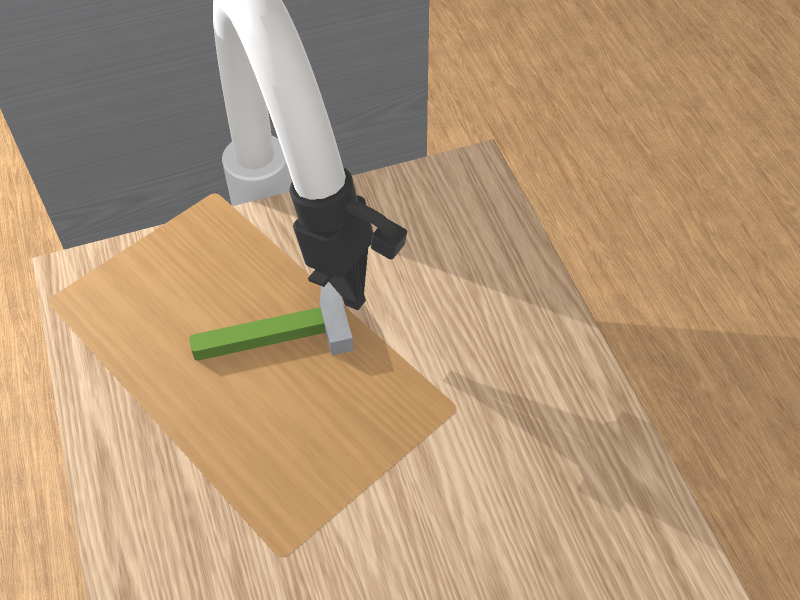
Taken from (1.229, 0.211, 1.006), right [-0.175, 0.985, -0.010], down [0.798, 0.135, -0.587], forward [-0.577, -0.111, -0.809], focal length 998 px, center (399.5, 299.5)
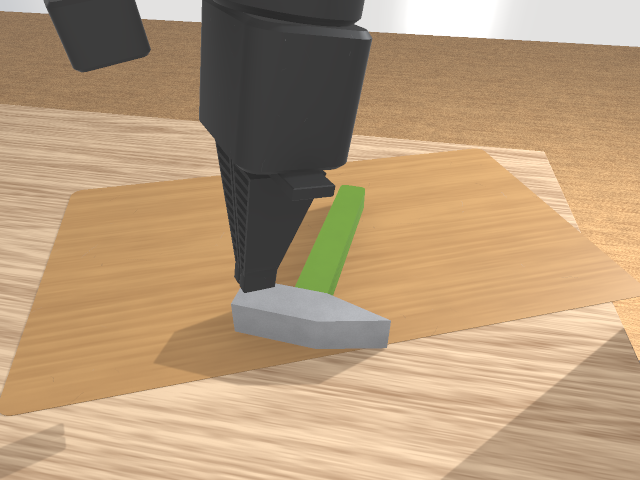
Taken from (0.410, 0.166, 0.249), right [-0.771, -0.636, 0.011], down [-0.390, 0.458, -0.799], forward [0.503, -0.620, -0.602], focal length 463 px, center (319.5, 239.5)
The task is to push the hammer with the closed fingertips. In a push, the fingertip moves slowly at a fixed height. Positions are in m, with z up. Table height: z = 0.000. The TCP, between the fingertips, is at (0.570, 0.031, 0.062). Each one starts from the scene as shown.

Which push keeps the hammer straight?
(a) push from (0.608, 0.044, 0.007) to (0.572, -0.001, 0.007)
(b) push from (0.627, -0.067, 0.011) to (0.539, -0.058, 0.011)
(a)

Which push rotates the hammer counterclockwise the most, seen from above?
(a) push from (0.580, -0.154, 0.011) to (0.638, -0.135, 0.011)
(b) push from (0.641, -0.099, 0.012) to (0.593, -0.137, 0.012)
(a)

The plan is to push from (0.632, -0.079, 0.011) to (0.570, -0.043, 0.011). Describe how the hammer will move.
It slides, and turns clockwise by about 35° (seen from above).

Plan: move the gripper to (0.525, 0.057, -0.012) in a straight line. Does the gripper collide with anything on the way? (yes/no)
yes

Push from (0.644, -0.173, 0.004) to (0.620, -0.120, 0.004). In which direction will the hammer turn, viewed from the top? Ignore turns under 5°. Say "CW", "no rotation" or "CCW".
no rotation
